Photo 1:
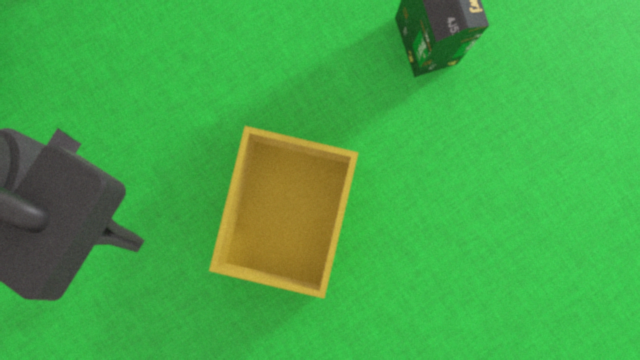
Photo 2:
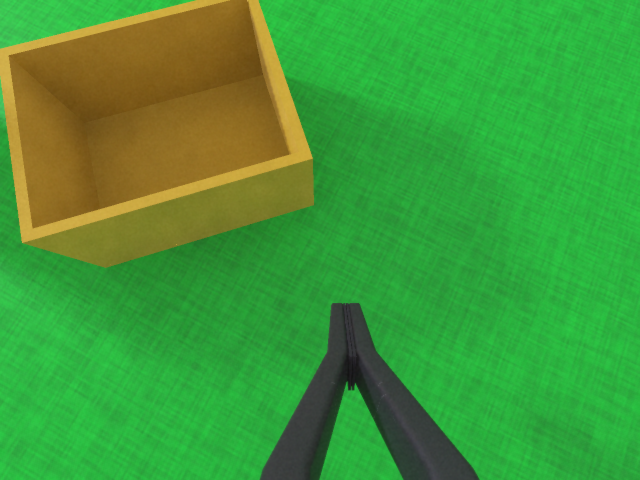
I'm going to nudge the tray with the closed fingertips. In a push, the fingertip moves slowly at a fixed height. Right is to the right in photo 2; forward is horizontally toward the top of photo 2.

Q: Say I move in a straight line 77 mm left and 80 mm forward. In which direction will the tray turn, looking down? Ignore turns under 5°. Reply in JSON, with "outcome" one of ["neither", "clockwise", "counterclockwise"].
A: {"outcome": "neither"}

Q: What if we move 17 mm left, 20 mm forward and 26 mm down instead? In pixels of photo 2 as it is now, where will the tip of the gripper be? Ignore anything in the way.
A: [300, 272]

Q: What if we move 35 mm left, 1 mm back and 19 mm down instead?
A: [256, 321]

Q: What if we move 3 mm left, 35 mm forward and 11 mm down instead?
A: [333, 231]
